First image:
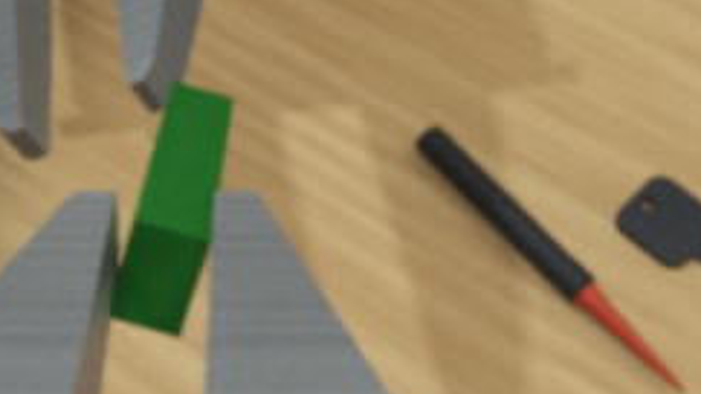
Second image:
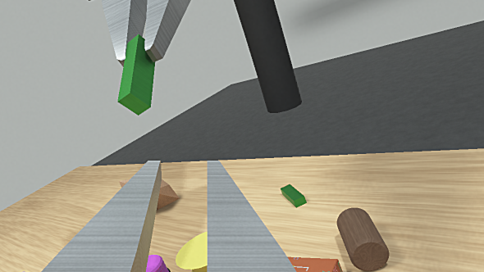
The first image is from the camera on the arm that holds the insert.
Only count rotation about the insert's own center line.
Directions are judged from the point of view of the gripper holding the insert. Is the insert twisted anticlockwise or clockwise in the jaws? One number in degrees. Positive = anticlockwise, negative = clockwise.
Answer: -16.8

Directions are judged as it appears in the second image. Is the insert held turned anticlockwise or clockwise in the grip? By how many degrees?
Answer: anticlockwise, 16.8°

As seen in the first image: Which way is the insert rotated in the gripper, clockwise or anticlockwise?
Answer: clockwise

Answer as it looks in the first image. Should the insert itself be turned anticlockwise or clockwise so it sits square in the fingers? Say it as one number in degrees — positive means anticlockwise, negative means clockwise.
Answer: 16.8

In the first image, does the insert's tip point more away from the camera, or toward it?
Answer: away
